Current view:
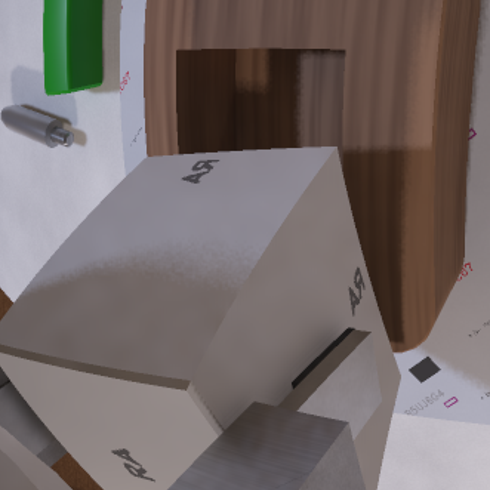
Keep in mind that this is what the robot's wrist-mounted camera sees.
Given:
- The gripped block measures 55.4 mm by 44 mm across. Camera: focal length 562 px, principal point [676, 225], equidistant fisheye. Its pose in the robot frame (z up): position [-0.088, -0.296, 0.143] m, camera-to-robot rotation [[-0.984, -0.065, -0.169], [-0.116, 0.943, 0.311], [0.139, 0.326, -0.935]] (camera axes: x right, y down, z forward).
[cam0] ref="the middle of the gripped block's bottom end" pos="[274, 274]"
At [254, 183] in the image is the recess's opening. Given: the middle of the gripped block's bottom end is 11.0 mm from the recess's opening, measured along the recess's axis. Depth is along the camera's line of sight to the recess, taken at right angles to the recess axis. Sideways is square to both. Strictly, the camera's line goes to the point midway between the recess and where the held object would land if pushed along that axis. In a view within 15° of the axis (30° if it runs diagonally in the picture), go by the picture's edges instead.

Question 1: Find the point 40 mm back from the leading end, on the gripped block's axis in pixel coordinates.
[192, 441]
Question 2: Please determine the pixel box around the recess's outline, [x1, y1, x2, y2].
[176, 49, 351, 316]
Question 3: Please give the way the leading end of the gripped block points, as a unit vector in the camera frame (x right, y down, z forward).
[-0.15, -0.57, 0.81]
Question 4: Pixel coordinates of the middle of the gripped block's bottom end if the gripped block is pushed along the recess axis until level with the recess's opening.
[298, 254]
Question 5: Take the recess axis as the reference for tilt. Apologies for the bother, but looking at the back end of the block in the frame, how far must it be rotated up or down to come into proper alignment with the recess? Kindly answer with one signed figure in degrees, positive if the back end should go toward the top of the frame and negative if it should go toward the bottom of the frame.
+15°
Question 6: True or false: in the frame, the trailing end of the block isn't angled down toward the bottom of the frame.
False
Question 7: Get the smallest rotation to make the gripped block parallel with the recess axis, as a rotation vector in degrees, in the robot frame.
[16, 3, 0]
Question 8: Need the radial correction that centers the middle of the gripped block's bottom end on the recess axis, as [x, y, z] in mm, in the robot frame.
[9.9, -15.0, 0.0]
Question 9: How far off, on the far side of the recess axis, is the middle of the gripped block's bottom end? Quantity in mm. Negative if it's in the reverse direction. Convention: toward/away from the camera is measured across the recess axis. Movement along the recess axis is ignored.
-0.9
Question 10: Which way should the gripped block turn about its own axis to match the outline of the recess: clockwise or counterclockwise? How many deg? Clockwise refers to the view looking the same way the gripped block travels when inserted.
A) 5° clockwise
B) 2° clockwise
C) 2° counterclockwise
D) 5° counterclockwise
A
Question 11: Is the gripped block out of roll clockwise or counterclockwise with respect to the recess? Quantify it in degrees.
counterclockwise, 5°
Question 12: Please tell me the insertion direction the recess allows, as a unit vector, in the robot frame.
[0.00, 0.00, -1.00]
